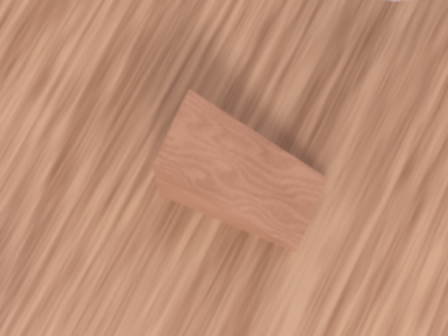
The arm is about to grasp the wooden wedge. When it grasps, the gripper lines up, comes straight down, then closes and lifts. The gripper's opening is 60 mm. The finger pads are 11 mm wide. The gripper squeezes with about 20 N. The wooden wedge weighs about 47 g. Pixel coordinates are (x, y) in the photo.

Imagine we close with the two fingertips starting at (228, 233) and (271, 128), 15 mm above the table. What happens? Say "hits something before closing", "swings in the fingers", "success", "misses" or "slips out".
success
